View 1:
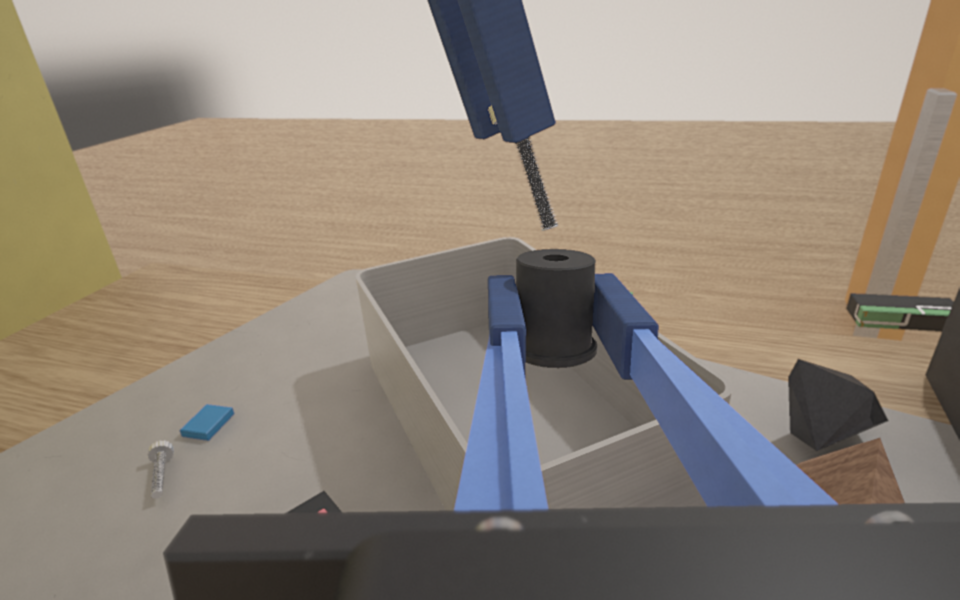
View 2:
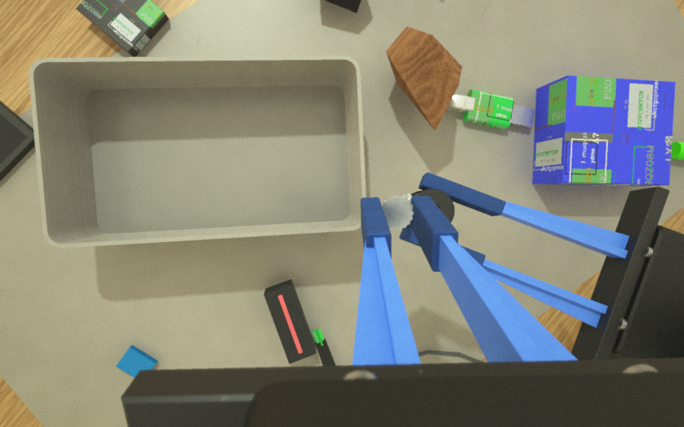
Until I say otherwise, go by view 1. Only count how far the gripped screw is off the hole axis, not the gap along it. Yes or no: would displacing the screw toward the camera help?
Yes
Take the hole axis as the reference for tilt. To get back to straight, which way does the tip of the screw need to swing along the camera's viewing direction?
Away from the camera
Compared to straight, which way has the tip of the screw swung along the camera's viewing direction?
Toward the camera
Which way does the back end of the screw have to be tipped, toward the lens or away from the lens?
Toward the lens
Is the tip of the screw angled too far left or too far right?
Too far right
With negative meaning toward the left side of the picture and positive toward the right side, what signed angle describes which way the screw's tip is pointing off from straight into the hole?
+19°
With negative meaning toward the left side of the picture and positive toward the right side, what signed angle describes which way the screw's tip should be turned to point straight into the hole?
-19°
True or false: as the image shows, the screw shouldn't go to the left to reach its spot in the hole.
True
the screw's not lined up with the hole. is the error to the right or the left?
to the left
